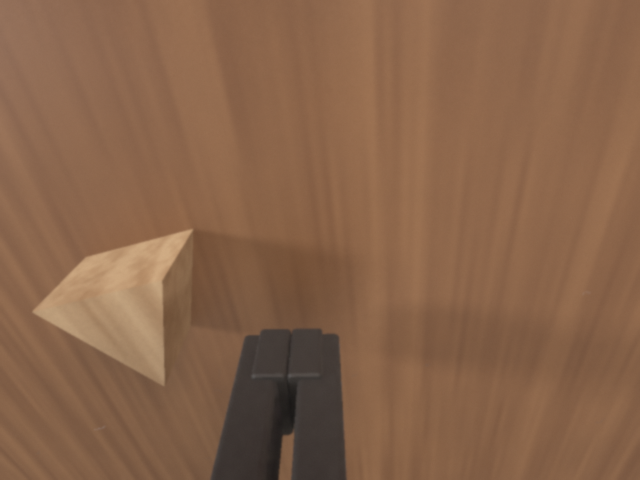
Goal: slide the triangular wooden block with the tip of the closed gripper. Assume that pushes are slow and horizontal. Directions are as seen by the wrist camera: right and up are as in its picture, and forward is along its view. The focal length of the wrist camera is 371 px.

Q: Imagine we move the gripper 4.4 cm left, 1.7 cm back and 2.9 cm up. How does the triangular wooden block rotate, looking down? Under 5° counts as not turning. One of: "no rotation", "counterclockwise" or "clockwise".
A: counterclockwise

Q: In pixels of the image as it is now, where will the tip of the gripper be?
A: (99, 259)

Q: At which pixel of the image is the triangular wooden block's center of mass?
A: (141, 299)

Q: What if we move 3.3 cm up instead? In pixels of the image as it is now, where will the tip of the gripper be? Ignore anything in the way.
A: (294, 238)

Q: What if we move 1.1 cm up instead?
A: (294, 317)
